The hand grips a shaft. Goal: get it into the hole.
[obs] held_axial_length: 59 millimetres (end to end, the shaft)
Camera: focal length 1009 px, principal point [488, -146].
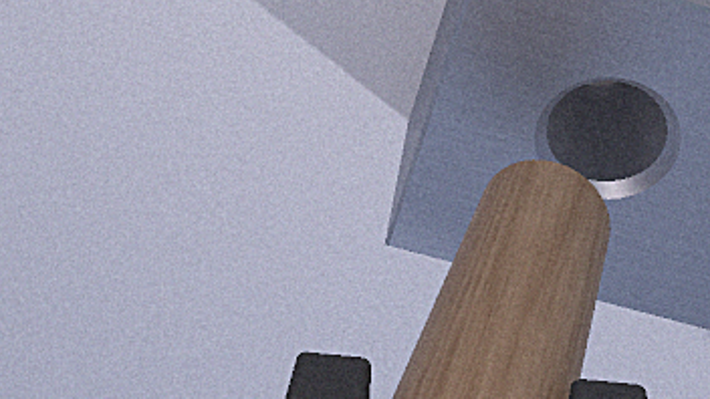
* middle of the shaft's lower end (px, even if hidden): [547, 211]
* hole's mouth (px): [607, 139]
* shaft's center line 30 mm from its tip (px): [496, 366]
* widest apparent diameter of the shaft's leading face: 103 px
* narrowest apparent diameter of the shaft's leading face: 87 px
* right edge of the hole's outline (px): [668, 137]
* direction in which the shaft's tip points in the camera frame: [0.24, -0.23, 0.94]
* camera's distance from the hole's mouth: 16.0 cm
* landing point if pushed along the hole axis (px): [545, 138]
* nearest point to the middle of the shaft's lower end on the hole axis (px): [615, 212]
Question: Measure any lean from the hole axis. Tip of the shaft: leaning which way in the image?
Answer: Right
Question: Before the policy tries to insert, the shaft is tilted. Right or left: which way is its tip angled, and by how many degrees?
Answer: Right, 11 degrees
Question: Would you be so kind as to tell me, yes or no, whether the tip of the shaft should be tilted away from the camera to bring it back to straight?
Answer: No
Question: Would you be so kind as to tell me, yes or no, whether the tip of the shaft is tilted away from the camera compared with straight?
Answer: Yes
